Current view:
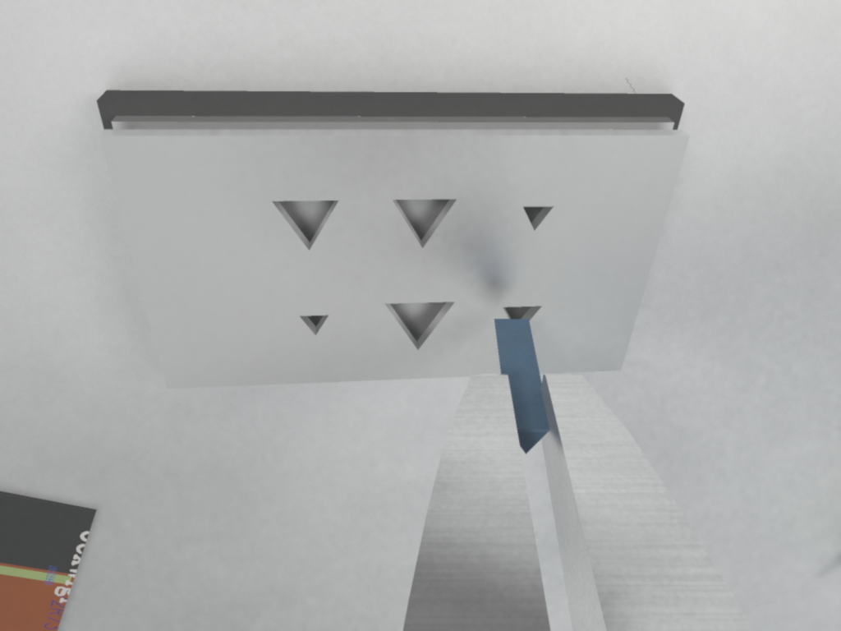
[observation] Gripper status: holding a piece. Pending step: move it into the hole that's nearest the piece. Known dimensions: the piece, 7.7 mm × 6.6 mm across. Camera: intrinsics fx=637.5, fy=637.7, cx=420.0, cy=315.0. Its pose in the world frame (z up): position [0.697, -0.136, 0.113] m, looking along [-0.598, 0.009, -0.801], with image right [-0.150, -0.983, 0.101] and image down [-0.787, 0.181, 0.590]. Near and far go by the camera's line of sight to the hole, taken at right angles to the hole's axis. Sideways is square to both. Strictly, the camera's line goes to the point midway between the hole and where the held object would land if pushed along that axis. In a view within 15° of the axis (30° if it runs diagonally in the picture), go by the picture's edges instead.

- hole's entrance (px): x=520, y=316
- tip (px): x=510, y=326
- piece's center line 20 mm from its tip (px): x=520, y=386
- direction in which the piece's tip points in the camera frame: [0.02, -0.59, 0.81]
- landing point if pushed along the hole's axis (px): x=503, y=306
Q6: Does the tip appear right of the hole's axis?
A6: no
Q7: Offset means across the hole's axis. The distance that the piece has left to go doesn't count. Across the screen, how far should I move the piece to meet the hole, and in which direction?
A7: 3.0 mm to the right
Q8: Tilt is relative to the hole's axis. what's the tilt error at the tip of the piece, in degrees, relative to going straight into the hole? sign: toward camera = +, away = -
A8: -3°
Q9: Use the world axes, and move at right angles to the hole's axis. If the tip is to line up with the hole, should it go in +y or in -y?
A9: -y
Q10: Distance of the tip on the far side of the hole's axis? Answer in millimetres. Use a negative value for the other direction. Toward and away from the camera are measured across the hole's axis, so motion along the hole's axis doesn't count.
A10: -4.3
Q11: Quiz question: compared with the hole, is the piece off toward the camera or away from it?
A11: Toward it
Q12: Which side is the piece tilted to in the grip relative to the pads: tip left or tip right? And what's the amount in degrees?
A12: right, 1 degree
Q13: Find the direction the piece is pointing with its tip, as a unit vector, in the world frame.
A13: [-0.02, -0.12, -0.99]
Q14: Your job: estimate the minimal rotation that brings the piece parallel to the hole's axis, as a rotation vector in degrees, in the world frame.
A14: [7, -1, 0]
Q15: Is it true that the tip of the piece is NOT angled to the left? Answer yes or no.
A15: yes
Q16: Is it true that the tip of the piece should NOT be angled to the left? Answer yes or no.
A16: no
